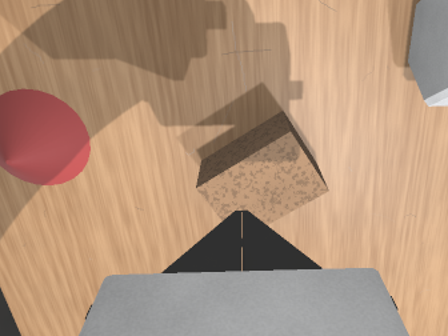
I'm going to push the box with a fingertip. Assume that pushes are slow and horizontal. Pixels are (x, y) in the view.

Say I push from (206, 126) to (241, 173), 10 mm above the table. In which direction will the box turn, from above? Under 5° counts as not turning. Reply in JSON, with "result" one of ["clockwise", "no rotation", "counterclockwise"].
{"result": "counterclockwise"}
